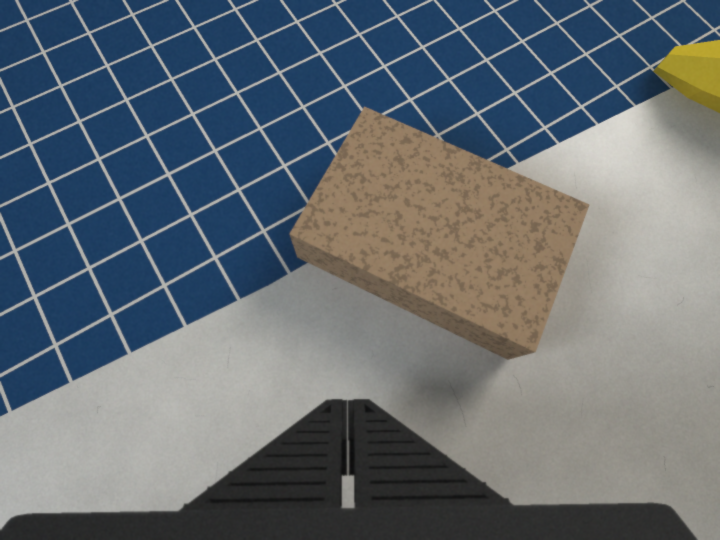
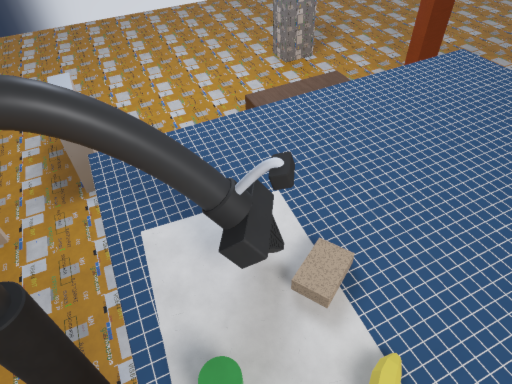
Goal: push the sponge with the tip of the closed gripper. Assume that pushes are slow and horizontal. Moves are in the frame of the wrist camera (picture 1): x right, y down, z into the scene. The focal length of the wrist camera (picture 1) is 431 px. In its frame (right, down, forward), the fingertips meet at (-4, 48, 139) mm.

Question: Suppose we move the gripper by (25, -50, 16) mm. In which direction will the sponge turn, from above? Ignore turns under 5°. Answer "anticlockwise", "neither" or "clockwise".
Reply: neither

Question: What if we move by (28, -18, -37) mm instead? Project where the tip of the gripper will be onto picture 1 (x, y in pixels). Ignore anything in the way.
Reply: (460, 396)

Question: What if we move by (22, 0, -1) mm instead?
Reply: (417, 418)

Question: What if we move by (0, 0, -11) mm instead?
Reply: (346, 430)

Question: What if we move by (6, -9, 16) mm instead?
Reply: (365, 376)
